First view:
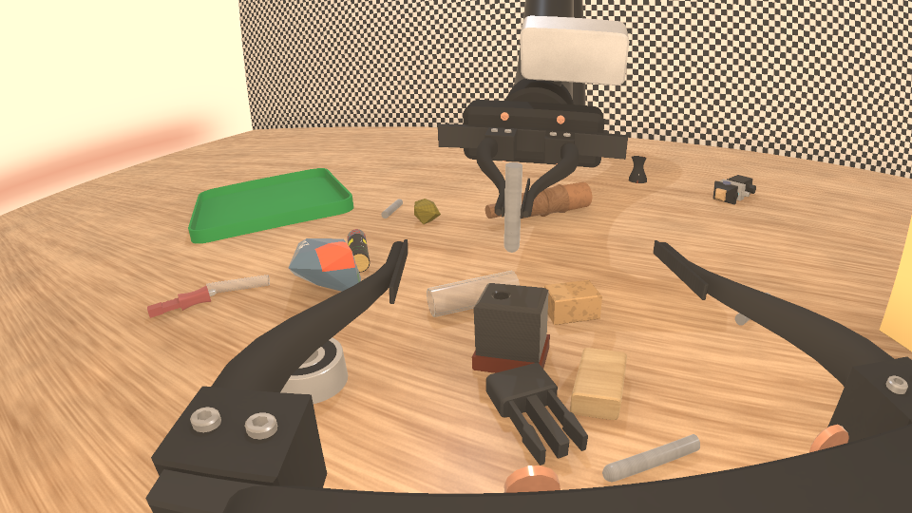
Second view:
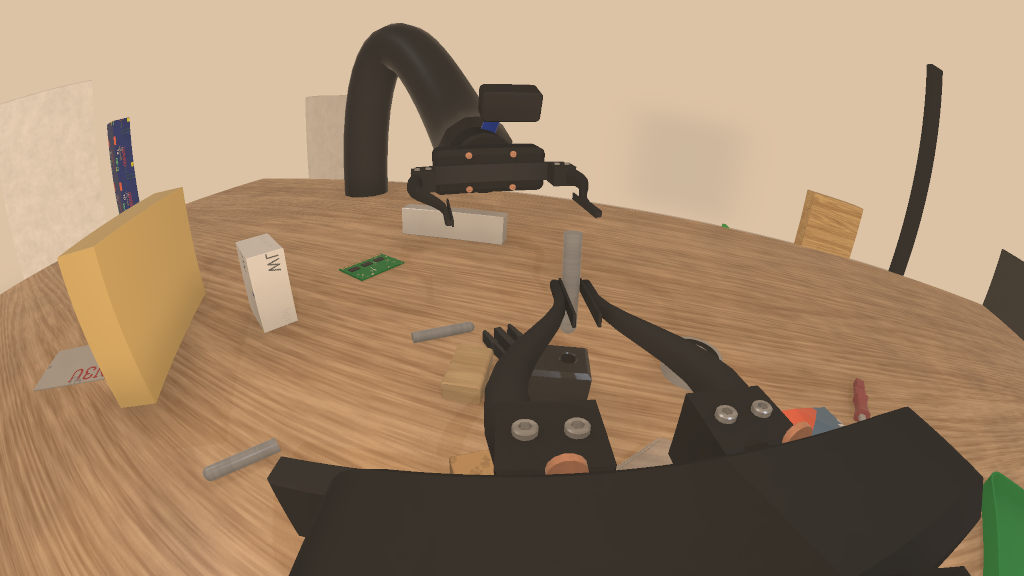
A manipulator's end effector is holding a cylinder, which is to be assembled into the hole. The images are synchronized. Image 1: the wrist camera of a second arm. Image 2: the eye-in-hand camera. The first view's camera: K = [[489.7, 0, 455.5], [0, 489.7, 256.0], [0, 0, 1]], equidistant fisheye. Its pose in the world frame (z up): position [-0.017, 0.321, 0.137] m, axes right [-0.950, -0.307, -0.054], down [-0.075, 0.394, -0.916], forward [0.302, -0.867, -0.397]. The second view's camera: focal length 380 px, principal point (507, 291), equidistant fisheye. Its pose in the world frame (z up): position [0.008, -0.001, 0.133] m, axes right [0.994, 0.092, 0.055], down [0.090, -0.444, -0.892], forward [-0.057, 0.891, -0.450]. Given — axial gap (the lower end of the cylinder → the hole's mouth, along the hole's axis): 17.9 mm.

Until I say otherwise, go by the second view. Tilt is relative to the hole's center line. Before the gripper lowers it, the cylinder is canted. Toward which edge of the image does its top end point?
Left
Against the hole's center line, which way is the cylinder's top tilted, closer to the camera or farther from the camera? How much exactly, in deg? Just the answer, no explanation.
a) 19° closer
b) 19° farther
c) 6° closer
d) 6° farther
d
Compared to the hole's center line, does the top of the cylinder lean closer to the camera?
No
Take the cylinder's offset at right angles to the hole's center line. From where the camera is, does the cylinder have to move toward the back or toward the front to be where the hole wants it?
back
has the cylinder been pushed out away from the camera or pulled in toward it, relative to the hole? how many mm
pulled in toward the camera, 8.2 mm
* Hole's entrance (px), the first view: (501, 294)
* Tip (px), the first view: (511, 251)
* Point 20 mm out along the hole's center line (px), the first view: (500, 253)
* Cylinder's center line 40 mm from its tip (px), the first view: (514, 165)
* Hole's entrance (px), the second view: (568, 357)
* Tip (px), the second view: (567, 332)
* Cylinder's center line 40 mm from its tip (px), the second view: (573, 232)
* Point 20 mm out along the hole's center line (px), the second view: (574, 318)
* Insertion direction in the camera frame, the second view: [-0.05, 0.89, 0.45]
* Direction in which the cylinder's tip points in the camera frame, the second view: [0.00, 0.94, 0.34]
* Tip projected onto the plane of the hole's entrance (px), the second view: (561, 368)
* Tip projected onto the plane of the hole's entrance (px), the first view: (511, 287)
